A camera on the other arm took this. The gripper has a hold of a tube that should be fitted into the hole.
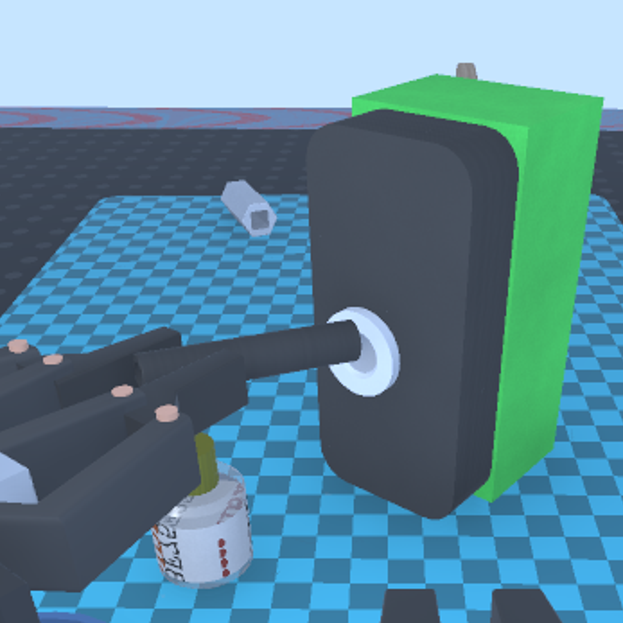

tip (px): [352, 340]
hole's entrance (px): [356, 354]
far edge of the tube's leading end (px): [345, 346]
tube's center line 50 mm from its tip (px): [170, 371]
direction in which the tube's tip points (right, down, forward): [0.90, -0.23, 0.38]
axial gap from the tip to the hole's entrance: 8.4 mm
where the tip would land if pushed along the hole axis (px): [371, 329]

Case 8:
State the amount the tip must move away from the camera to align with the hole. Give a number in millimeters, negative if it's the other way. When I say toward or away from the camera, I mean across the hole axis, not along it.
10.0

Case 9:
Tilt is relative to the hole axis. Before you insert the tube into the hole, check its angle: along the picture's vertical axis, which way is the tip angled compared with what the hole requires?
Down

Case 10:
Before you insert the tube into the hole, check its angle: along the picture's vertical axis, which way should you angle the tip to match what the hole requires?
Up

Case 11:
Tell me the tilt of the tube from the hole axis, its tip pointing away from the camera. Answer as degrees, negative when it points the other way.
-18
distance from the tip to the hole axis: 10.8 mm
